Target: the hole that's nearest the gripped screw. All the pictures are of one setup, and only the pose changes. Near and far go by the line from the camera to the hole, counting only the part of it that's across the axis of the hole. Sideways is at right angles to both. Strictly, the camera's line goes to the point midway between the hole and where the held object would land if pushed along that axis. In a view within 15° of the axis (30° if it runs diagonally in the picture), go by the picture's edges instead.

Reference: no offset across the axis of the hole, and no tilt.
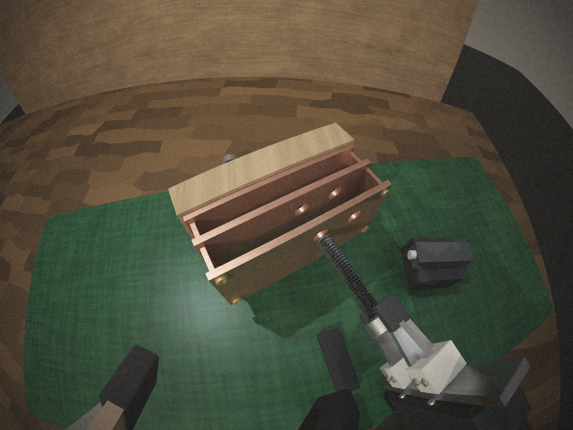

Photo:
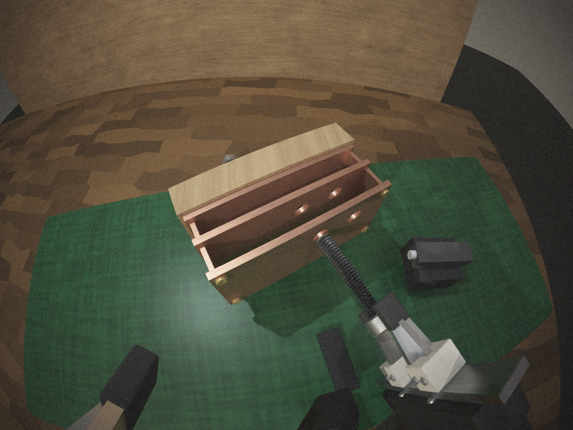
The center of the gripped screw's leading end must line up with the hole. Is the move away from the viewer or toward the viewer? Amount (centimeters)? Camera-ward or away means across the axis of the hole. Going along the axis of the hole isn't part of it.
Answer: 0.0 cm
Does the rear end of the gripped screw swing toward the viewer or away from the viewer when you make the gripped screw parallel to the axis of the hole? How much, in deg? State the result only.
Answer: 0°
